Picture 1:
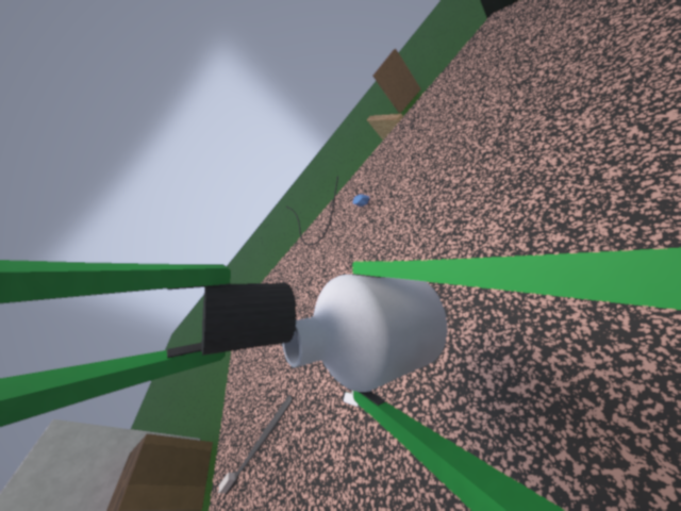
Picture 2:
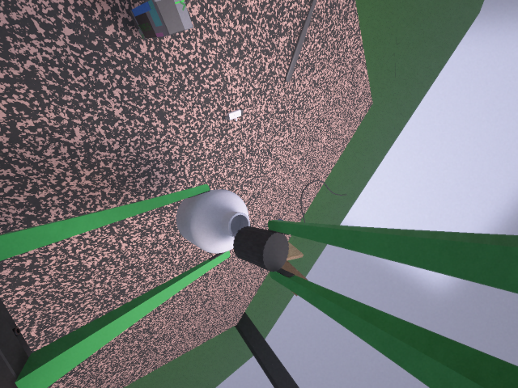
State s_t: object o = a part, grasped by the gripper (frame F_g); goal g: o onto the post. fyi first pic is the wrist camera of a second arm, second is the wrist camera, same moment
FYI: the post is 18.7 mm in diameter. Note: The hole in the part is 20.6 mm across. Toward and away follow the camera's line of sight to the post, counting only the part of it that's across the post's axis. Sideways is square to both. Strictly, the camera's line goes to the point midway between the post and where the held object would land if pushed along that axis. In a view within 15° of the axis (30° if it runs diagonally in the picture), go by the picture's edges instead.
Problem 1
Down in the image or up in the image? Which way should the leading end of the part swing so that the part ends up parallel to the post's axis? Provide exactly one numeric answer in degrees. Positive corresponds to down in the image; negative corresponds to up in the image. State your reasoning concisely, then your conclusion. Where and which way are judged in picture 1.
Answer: Leading end at (286, 312)
20 mm back along its center line: (233, 316)
If it were straight, that would be at (234, 319)
The difference has a component of 4.0 px up in the image
At about 2.76 px/mm, that's 4.0 / 2.76 = 1.4 mm
Its rear end leans asin(1.4 / 20) = 4° that way, so its leading end points down in the image
=> -4
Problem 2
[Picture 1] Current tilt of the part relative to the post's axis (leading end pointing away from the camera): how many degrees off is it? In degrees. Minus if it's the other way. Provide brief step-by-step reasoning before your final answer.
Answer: Leading end at (286, 312)
20 mm back along its center line: (233, 316)
If it were straight, that would be at (234, 319)
The difference has a component of 1.0 px away from the camera
At about 0.68 px/mm, that's 1.0 / 0.68 = 1.5 mm
Its rear end leans asin(1.5 / 20) = 4° that way, so its leading end points toward the camera
=> -4
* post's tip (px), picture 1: (290, 344)
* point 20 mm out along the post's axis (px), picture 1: (240, 356)
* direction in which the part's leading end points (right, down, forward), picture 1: [0.86, 0.04, 0.51]
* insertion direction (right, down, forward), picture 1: [0.81, 0.00, 0.59]
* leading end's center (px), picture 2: (246, 242)
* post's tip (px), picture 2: (239, 225)
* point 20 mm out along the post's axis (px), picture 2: (255, 228)
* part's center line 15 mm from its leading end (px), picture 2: (260, 246)
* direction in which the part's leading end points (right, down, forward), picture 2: [-0.68, 0.00, 0.73]
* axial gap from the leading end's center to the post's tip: 1.9 mm
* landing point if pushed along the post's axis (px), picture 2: (245, 242)
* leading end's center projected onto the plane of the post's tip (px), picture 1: (290, 311)
